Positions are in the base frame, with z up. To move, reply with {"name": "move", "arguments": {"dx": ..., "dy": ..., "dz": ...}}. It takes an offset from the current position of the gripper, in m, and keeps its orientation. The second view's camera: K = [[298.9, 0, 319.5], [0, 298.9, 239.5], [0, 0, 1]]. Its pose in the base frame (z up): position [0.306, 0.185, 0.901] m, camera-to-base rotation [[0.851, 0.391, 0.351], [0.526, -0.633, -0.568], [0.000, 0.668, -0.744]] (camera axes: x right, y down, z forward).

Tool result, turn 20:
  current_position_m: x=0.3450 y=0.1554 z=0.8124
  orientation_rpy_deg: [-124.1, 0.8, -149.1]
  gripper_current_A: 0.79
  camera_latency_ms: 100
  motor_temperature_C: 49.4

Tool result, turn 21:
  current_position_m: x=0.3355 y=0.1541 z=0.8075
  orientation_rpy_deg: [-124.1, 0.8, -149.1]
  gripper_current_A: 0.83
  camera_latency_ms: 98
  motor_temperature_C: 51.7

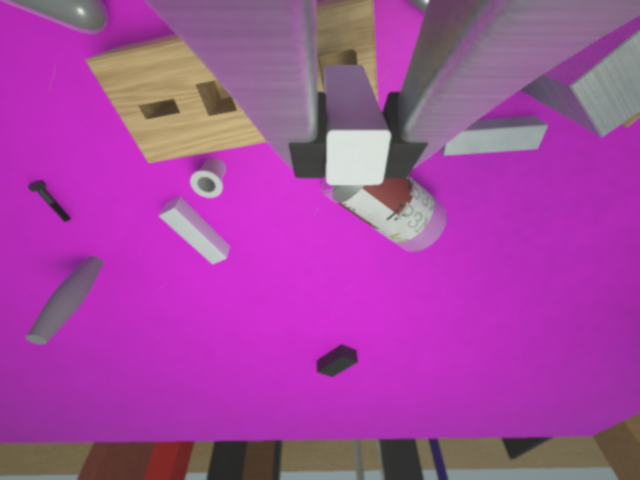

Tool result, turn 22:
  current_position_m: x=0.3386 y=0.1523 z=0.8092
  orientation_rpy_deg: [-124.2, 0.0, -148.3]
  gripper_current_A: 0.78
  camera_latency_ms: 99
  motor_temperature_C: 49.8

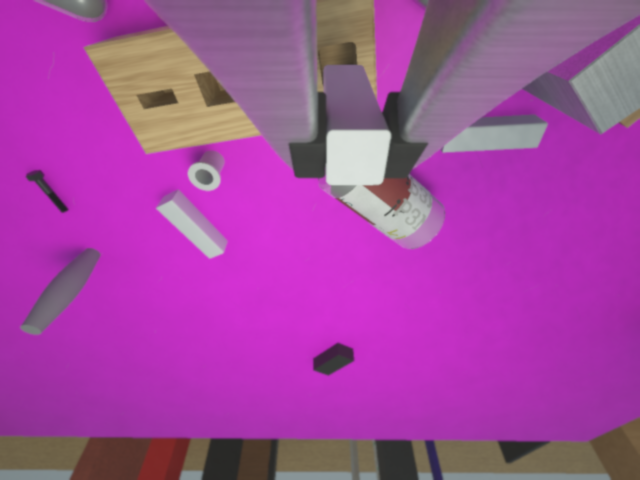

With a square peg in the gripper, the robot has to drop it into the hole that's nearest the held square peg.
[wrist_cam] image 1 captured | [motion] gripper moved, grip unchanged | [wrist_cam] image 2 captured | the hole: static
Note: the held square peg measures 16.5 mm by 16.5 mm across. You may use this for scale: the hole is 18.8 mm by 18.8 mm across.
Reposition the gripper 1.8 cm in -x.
{"name": "move", "arguments": {"dx": -0.0180, "dy": 0.0000, "dz": 0.0000}}

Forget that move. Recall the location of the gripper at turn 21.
x=0.3355 y=0.1541 z=0.8075

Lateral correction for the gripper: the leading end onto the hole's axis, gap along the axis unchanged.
{"name": "move", "arguments": {"dx": -0.0008, "dy": 0.0005, "dz": 0.0000}}
